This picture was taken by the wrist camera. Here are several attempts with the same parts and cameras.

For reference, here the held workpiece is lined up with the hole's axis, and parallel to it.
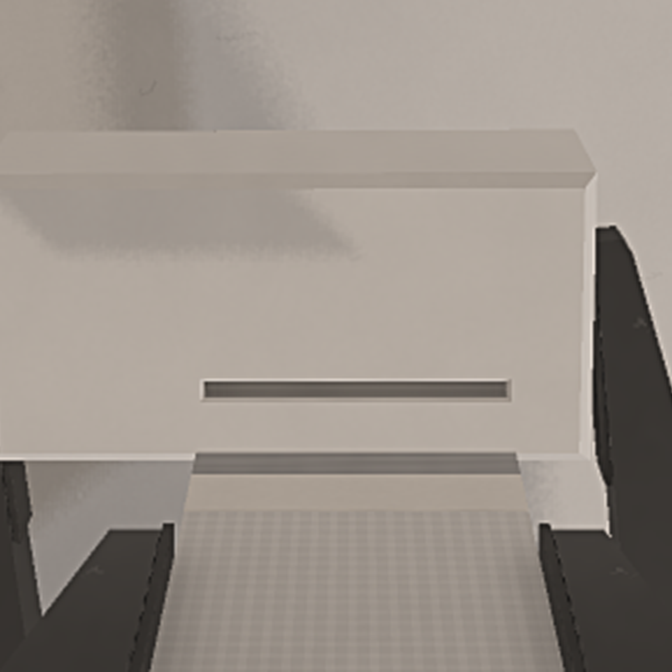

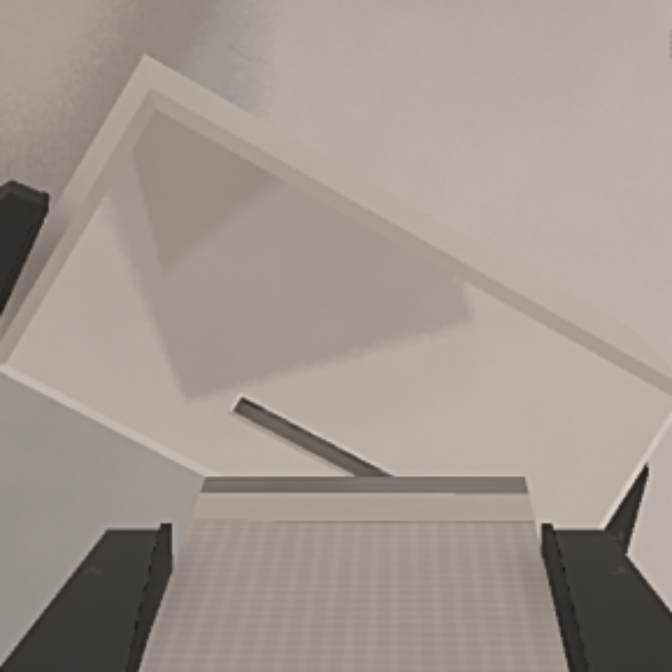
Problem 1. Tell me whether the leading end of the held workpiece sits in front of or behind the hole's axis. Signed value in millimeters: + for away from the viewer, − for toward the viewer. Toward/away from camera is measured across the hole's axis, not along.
-2.8

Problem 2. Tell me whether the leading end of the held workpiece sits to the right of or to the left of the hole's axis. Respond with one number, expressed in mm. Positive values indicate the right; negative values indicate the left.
-0.7
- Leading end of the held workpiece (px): (364, 479)
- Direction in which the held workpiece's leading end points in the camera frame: [0.04, -0.09, 1.00]

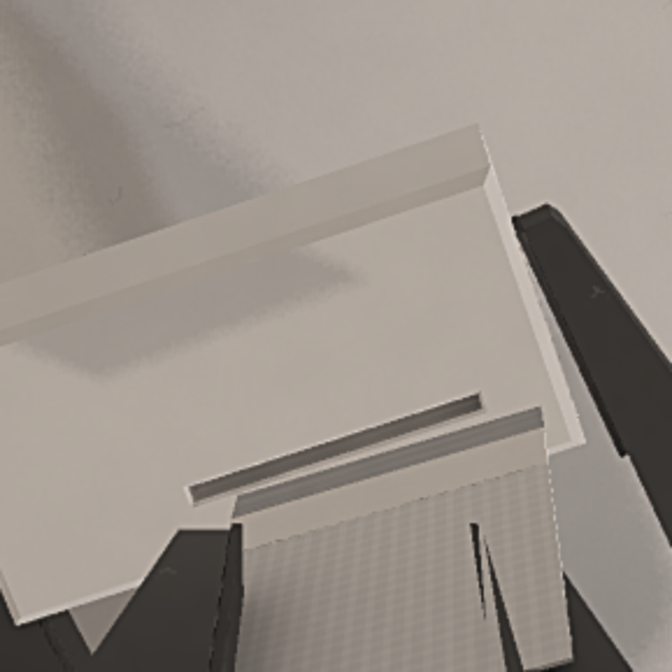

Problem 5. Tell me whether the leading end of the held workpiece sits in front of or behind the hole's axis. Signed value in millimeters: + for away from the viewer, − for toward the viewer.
-4.3

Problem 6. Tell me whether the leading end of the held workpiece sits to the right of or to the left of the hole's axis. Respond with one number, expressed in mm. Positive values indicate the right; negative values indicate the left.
+4.2
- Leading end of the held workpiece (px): (387, 453)
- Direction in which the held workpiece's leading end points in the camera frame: [0.07, -0.21, 0.97]

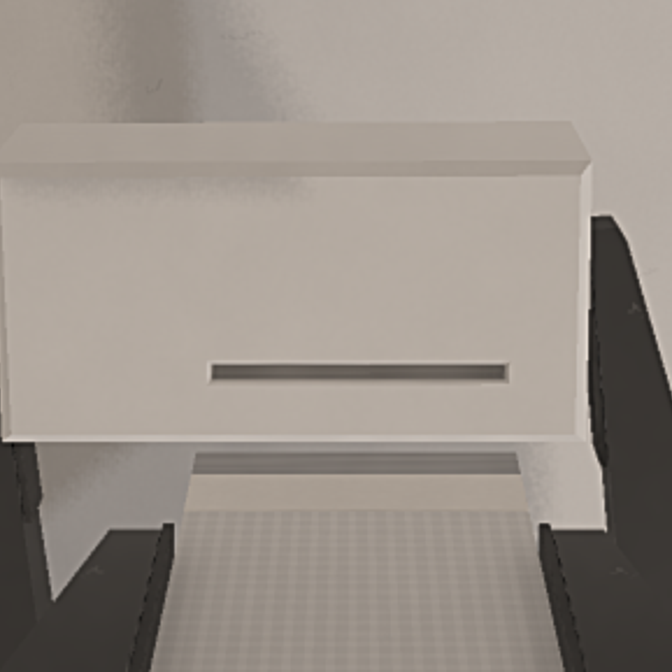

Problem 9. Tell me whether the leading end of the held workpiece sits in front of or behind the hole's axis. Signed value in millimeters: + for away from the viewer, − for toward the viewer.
-0.1

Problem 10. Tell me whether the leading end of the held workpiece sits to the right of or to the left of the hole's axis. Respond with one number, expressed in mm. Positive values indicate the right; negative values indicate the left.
-0.2
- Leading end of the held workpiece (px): (355, 454)
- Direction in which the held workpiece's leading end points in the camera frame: [0.02, -0.21, 0.98]

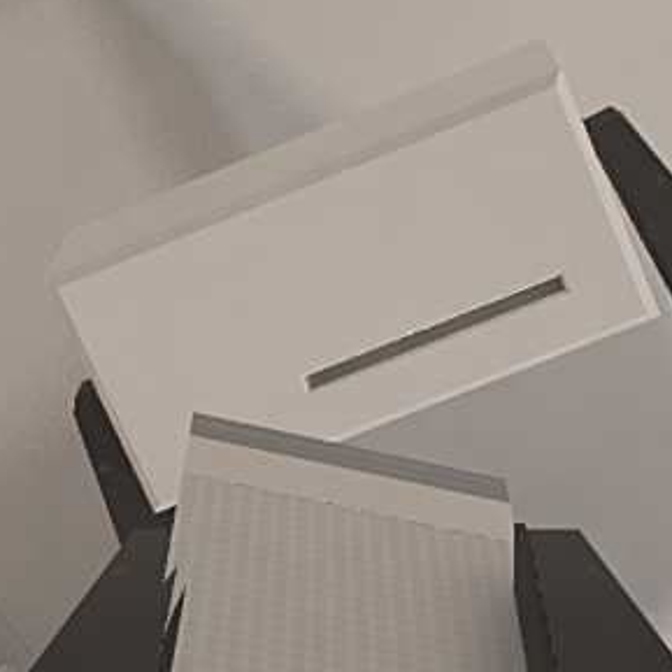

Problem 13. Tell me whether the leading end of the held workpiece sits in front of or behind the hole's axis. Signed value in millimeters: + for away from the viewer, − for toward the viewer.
-1.7

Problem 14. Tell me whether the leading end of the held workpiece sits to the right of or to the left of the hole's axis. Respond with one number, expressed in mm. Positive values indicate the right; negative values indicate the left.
-7.6
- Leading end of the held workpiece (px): (349, 448)
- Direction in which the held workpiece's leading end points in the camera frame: [0.00, -0.24, 0.97]
